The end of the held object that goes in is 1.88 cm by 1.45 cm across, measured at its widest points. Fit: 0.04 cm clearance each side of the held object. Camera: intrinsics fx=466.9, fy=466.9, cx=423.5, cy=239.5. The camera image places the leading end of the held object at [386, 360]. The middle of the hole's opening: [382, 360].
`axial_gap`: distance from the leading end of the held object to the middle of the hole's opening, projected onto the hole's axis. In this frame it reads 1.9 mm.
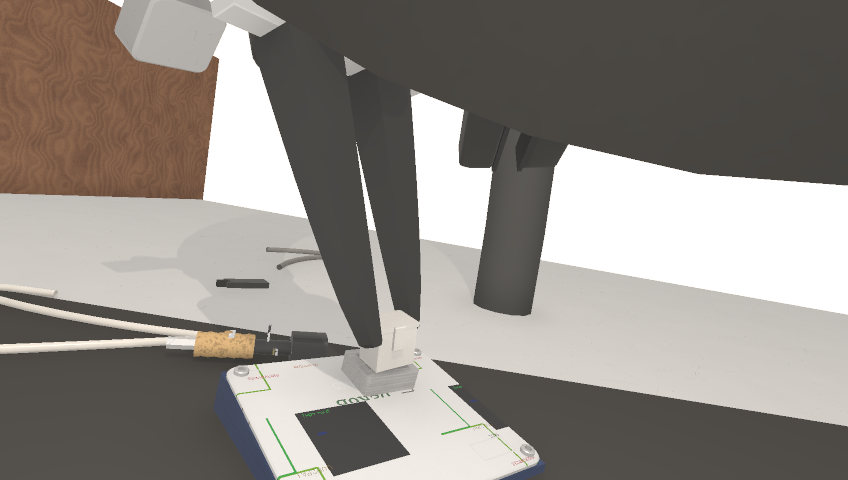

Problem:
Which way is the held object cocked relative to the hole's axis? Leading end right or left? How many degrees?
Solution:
right, 9°
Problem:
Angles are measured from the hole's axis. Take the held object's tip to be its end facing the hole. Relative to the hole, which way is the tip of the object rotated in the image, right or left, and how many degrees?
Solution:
Right, 9 degrees
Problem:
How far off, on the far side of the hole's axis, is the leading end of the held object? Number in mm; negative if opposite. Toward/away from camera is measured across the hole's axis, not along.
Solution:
-3.0
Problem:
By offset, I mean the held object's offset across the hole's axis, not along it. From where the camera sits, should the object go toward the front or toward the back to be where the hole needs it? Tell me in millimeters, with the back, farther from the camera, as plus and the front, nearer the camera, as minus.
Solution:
+3.0 mm
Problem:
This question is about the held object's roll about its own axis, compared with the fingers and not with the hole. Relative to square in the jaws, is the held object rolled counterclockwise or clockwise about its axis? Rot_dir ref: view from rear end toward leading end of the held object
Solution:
clockwise
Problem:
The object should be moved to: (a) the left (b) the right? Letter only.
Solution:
a
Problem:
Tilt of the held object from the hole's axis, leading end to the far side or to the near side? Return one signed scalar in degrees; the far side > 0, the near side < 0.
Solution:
1
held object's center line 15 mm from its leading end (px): [389, 329]
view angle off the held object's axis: 62°
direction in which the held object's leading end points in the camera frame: [-0.11, 0.97, 0.23]
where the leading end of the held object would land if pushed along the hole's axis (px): [385, 364]
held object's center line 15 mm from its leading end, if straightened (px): [394, 330]
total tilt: 9°
